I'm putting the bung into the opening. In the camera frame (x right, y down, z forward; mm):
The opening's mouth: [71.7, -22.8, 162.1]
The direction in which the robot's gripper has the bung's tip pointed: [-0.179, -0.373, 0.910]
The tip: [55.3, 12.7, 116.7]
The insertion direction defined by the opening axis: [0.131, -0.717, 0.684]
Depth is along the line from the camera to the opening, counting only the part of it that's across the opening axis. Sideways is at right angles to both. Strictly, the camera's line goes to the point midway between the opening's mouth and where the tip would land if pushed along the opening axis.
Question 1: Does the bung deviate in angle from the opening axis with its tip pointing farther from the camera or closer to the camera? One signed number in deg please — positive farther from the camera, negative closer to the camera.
14

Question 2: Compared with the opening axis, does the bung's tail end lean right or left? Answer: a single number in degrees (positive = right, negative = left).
26

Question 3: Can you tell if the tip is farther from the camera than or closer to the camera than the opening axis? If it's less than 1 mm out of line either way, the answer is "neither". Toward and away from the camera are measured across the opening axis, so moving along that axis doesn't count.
Closer

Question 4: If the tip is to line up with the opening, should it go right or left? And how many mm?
4.1 mm right
